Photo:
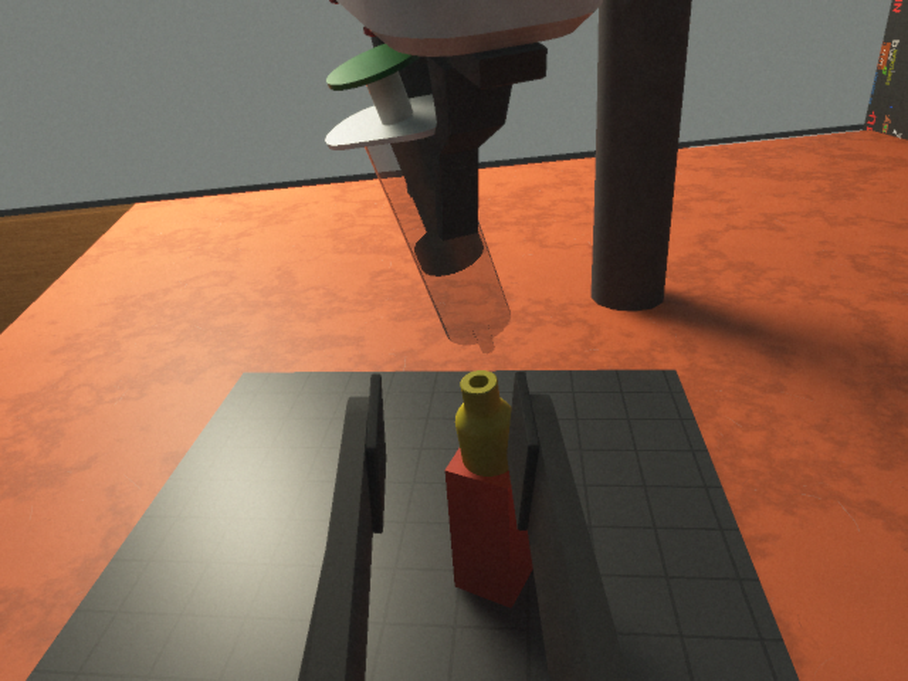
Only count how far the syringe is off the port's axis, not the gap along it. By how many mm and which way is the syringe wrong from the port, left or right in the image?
4.8 mm right
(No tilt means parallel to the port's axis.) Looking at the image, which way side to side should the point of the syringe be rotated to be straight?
Left
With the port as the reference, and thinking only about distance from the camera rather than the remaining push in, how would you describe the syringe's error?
Further from the camera than the target
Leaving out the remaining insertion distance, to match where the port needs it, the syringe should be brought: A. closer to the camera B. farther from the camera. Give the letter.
A
